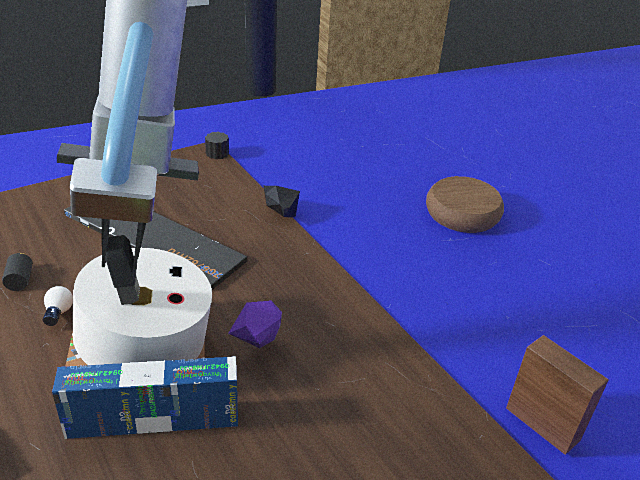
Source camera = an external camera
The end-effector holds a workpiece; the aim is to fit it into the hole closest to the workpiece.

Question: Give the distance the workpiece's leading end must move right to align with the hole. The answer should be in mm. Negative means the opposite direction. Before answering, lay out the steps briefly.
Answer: Leading end at (131,295), hole at (142,295)
Gap along the axis ≈ 1.8 mm
Pushed straight in, it lands at (130,297)
Its miss has a component of 11.5 px left
Scale that way ≈ 1.38 px/mm
Offset = 11.5 / 1.38 = 8.3 mm
Answer: 8.3
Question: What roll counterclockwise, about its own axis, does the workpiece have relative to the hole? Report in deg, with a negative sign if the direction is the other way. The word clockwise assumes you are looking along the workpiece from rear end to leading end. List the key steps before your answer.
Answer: Across its leading end, its midline runs from (122,296) to (139,294)
Matched to the hole, that would run from (122,296) to (139,294)
So it's rolled about 0°
Answer: 0
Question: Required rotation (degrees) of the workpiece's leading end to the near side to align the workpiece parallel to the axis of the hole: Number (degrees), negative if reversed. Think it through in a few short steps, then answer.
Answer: Leading end at (131,295)
30 mm back along its center line: (121,264)
If it were straight, that would be at (133,264)
The difference has a component of 0.1 px to the near side
At about 0.89 px/mm, that's 0.1 / 0.89 = 0.1 mm
Its rear end leans asin(0.1 / 30) = 0° that way
Answer: 0
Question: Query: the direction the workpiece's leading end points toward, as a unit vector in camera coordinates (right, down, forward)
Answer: [0.04, 0.78, 0.62]
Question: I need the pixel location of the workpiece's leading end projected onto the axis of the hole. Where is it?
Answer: (142,294)
